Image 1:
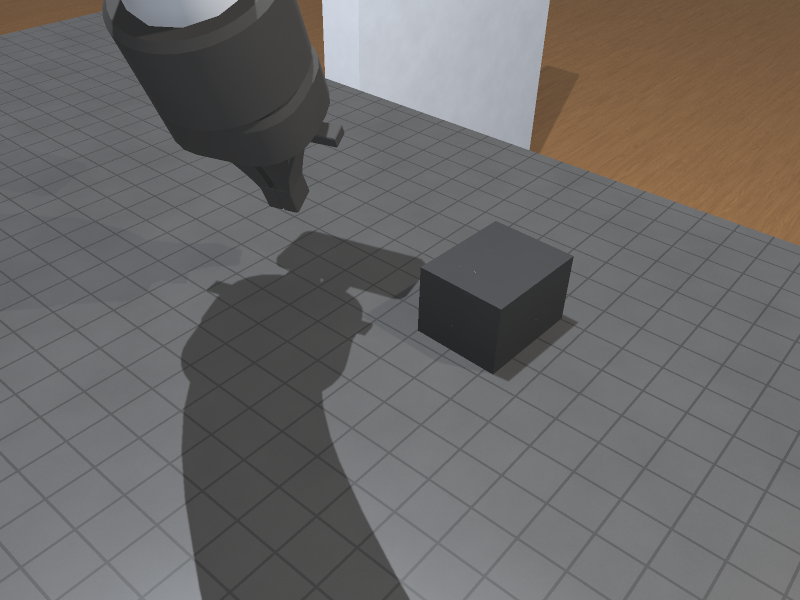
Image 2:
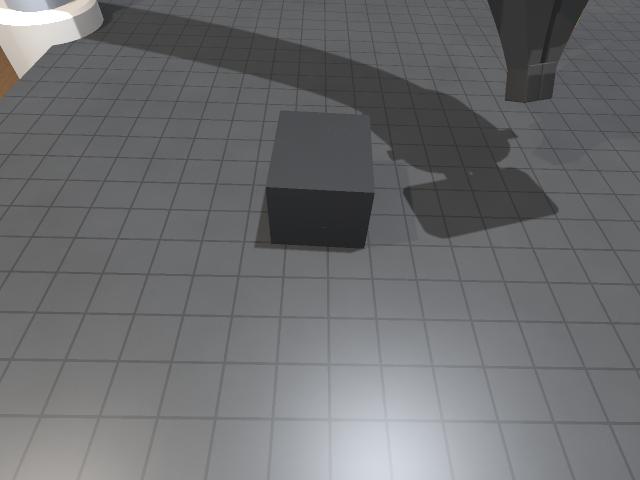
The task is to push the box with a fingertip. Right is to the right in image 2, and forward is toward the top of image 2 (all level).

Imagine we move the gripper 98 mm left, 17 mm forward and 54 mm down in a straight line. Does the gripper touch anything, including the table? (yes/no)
yes
